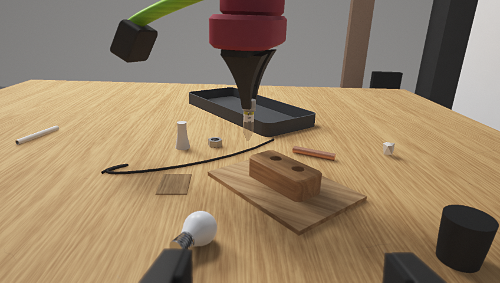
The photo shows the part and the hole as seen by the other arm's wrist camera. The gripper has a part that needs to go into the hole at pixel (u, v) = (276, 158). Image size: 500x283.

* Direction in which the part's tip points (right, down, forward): [-0.04, 0.95, 0.30]

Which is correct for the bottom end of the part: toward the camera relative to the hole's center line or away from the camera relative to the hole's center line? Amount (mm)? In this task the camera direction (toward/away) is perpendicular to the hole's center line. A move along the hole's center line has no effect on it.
Can't tell exactly from this view: probably between 22.0 mm away and 33.0 mm away. I'd look again from closer, or from another side.
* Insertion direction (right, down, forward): [-0.03, 0.94, 0.34]
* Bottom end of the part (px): (247, 140)
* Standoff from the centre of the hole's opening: 7.6 mm
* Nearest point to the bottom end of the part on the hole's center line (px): (276, 151)
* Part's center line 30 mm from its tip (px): (248, 112)
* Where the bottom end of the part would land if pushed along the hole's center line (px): (247, 147)
